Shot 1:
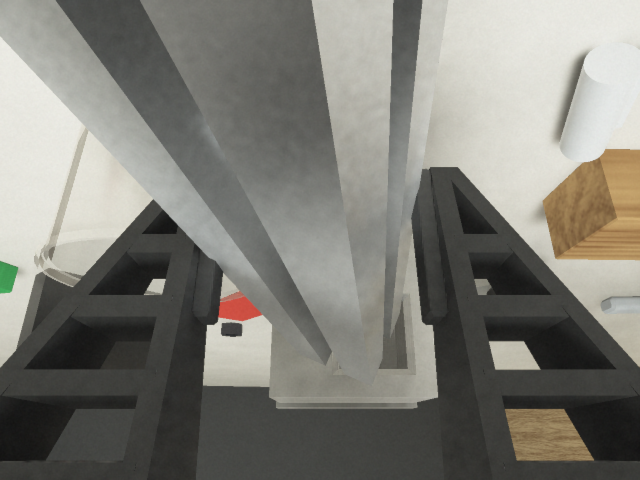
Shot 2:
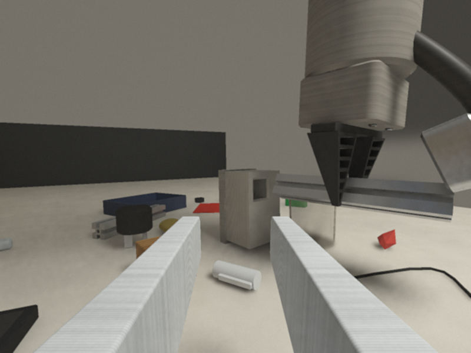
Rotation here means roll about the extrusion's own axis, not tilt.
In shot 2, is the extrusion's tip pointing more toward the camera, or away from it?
away
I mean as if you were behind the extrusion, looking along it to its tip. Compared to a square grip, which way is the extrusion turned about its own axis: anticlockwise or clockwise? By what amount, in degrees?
clockwise, 24°
